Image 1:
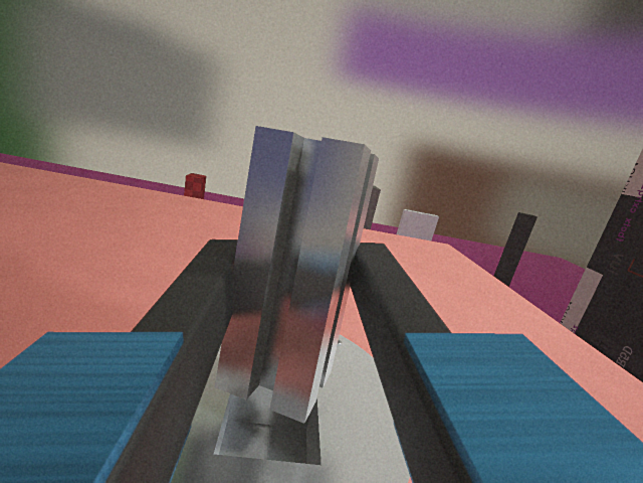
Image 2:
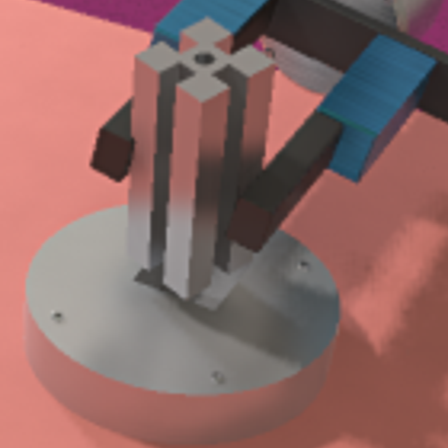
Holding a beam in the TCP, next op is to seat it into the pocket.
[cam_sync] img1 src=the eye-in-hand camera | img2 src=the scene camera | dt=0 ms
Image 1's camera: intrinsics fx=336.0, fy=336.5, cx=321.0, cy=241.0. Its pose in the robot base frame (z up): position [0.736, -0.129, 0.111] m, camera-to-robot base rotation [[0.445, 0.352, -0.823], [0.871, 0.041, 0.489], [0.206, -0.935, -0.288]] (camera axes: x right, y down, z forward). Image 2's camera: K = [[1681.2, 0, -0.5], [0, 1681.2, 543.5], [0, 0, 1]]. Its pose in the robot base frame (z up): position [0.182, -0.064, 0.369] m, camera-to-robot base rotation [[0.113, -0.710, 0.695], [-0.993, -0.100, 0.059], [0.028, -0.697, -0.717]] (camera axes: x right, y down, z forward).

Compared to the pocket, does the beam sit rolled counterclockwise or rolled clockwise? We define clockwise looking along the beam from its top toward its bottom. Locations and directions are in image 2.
clockwise

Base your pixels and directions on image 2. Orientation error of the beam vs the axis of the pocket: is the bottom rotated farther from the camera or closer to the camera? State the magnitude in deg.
farther, 6°

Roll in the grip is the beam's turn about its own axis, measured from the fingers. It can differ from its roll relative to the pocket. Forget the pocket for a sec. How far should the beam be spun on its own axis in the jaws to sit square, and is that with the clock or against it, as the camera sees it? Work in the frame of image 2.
20 degrees against the clock

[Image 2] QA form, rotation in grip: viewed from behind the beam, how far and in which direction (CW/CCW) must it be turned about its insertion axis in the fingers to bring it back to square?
20° CCW

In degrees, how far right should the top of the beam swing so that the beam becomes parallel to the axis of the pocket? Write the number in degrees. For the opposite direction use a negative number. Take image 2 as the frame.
2

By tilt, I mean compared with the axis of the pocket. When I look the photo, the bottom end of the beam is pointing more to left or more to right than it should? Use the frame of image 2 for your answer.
right

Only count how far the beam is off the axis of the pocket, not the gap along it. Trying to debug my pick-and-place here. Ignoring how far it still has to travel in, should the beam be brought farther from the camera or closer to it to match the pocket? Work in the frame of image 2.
Farther

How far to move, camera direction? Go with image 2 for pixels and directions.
5.8 mm away from the camera.

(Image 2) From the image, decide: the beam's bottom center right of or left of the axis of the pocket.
left

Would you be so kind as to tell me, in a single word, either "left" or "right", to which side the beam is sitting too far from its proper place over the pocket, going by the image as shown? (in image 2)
left
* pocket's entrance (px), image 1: (272, 416)
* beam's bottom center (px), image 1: (278, 379)
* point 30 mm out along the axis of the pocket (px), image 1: (288, 339)
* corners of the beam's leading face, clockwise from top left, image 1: (214, 387), (258, 346), (330, 372), (304, 423)
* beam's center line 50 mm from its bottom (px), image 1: (305, 237)
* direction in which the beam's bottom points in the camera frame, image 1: [-0.20, 0.96, 0.18]
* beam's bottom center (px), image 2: (189, 257)
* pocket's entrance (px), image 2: (192, 271)
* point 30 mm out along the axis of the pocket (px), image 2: (202, 197)
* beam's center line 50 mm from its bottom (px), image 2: (198, 136)
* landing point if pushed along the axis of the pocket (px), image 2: (185, 280)
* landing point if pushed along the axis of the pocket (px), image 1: (273, 402)
